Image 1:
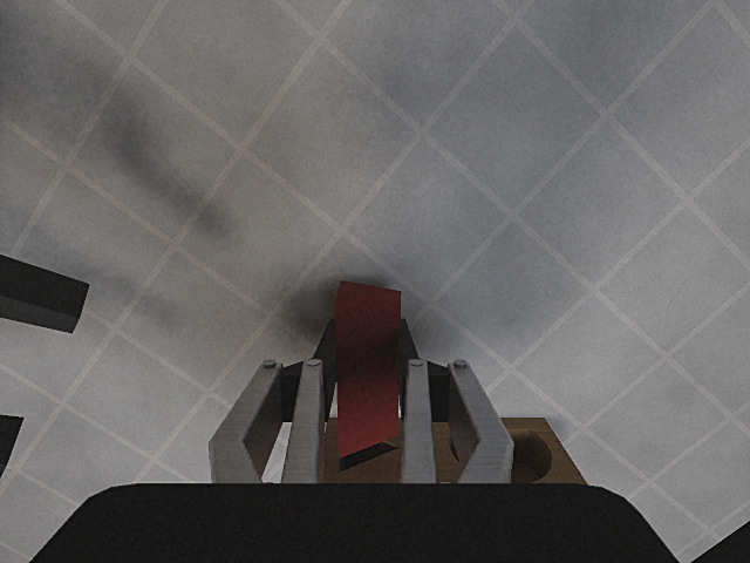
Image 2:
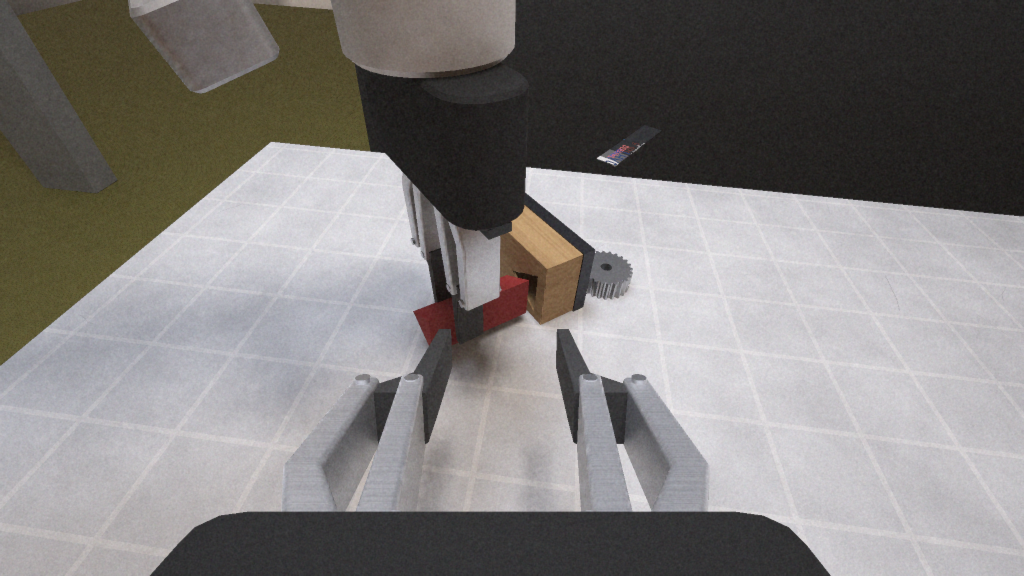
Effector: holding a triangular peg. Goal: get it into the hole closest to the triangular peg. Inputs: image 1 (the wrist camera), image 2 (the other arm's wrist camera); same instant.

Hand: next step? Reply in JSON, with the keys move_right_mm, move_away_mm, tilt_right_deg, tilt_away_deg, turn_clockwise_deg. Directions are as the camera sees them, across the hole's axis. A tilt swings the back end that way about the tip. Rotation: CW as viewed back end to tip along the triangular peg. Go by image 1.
{"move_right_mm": 0.1, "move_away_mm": 0.0, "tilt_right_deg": 0, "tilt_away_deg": 0, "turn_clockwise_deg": 0}
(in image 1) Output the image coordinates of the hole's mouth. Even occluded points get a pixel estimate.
(360, 446)
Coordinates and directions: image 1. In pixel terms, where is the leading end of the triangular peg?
(360, 435)
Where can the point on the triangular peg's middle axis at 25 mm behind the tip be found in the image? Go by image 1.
(359, 390)
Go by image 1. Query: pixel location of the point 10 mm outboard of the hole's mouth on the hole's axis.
(360, 429)
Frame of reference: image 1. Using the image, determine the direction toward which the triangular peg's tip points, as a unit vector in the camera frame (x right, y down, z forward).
[0.00, 0.96, 0.29]
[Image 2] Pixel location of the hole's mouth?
(527, 286)
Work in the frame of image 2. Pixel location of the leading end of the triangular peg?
(520, 289)
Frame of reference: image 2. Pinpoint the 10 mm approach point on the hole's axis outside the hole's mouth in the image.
(516, 291)
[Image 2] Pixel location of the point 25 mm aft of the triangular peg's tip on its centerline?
(489, 302)
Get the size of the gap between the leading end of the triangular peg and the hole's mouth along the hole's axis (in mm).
6
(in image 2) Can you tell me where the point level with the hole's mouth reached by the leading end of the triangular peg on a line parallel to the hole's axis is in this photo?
(527, 286)
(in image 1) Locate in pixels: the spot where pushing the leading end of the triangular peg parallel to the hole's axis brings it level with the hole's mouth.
(360, 446)
